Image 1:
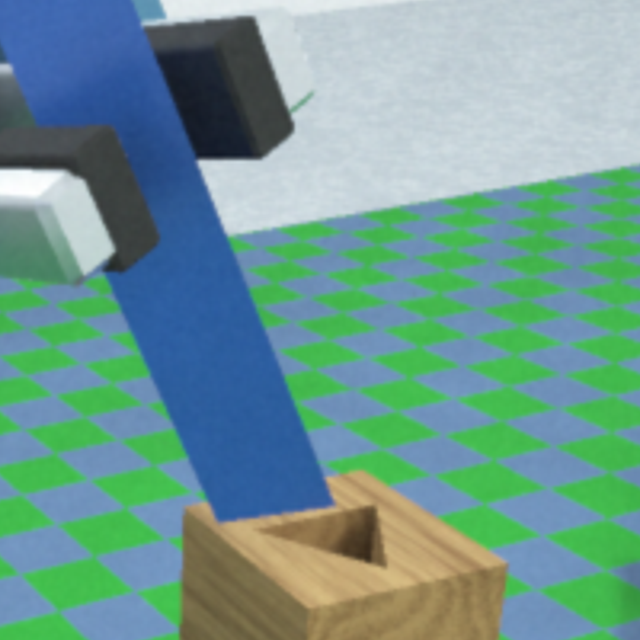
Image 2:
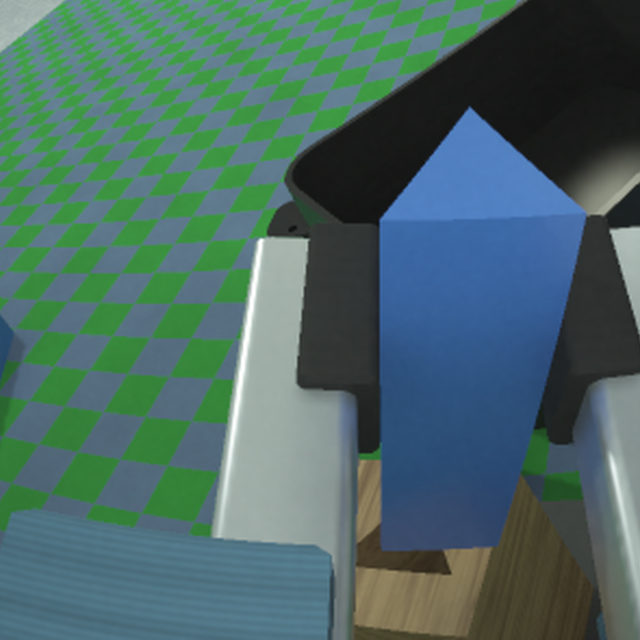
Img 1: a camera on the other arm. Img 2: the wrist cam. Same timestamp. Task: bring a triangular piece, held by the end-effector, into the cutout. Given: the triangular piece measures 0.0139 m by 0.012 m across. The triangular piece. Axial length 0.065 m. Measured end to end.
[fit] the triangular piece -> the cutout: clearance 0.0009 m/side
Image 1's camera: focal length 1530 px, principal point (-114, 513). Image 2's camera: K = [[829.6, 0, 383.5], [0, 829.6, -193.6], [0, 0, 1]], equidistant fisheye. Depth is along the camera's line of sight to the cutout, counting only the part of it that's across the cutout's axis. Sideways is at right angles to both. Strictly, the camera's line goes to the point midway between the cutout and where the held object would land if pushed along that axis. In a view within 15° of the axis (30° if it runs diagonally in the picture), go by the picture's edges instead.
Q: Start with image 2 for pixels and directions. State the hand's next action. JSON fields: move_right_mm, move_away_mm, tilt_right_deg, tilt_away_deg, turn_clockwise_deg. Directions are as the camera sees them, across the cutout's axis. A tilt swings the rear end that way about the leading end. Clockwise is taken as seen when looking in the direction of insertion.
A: {"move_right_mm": -5.3, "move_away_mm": 5.6, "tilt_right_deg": -14, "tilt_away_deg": 19, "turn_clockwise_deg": 16}
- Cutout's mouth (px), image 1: (338, 533)
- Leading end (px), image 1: (282, 493)
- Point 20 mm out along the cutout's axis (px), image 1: (350, 372)
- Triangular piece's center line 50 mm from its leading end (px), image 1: (116, 99)
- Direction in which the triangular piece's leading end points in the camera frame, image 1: [0.45, 0.77, 0.46]
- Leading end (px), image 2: (438, 522)
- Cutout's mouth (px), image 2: (401, 541)
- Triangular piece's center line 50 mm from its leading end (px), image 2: (466, 300)
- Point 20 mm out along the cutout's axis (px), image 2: (339, 468)
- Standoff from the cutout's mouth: 6.7 mm
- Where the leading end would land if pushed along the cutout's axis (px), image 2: (456, 544)
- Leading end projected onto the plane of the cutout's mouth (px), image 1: (279, 546)
